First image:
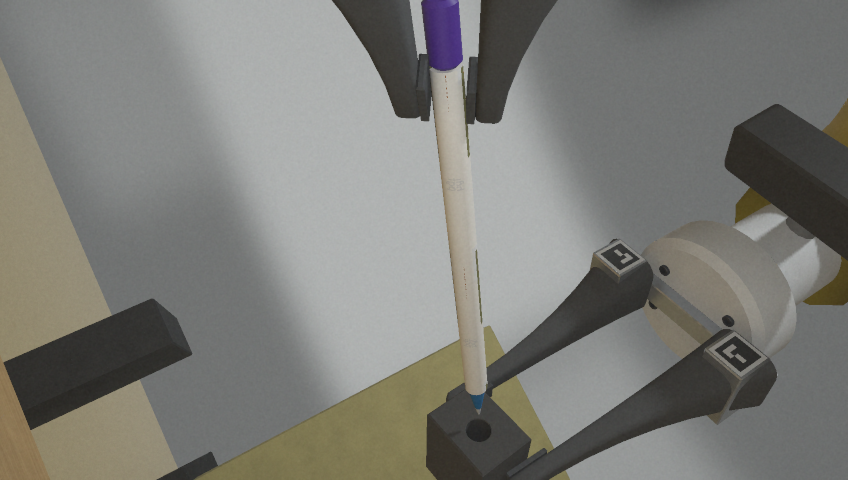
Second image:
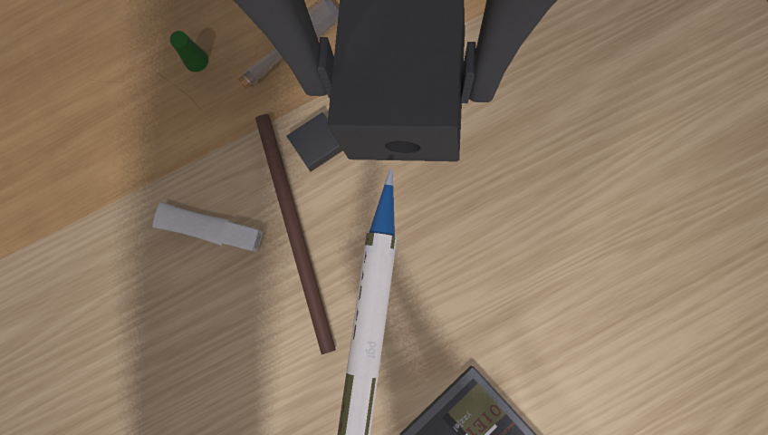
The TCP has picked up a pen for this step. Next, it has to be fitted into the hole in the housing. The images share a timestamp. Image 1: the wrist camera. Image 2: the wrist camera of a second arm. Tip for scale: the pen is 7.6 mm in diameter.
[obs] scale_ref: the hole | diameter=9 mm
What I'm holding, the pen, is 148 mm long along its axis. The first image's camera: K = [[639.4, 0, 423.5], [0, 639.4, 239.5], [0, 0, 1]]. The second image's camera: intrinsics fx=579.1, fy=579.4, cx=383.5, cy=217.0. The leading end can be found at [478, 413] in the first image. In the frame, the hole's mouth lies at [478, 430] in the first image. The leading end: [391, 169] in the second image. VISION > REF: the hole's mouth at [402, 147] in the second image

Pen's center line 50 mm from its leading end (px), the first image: [470, 320]
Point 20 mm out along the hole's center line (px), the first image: [482, 397]
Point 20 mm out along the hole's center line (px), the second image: [397, 225]
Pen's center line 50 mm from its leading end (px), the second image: [362, 375]
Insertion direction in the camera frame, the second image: [0.07, -0.97, 0.23]
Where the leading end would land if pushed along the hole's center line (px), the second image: [392, 145]
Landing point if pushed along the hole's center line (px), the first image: [477, 423]
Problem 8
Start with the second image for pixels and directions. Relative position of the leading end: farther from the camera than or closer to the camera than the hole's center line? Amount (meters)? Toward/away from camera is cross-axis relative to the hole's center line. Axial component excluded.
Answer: Closer, 0.0013 m
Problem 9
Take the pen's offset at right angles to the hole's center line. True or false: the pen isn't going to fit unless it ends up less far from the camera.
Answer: False
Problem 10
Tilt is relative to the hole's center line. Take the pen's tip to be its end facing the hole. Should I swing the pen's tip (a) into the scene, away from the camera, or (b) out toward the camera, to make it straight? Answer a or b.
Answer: a
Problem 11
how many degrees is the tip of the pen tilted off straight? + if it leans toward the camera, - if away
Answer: +6°
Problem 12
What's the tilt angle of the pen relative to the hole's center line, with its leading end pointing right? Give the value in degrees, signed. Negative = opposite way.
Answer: 4
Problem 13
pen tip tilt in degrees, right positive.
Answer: 4
